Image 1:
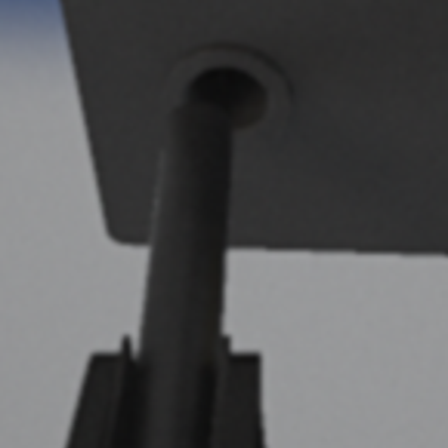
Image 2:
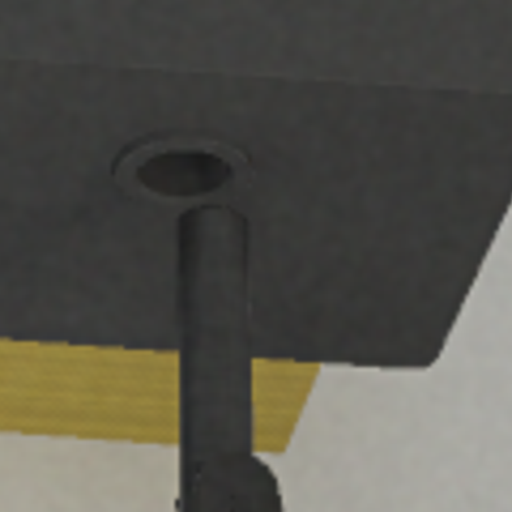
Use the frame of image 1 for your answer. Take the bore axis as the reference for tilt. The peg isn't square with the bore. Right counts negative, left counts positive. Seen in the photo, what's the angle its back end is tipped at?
-5°
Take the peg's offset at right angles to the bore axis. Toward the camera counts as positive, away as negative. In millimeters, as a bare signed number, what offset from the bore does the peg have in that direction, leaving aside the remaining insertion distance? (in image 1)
2.7
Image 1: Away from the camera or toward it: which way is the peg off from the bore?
toward
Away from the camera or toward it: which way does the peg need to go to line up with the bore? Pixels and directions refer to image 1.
away
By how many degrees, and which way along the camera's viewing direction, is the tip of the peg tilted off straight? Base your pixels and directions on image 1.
2° toward the camera
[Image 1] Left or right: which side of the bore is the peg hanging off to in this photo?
left
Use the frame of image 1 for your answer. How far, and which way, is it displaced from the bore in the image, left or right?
4.2 mm left
